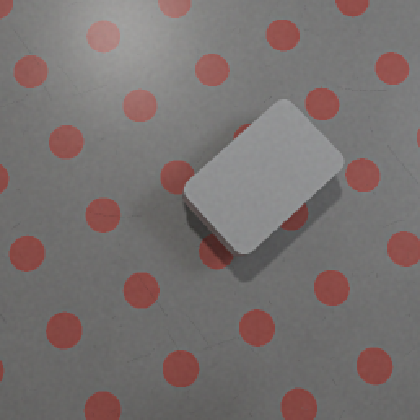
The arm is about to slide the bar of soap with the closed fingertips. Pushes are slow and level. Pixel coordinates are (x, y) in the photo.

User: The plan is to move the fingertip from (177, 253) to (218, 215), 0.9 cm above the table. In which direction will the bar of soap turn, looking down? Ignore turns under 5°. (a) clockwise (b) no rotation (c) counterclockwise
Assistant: b
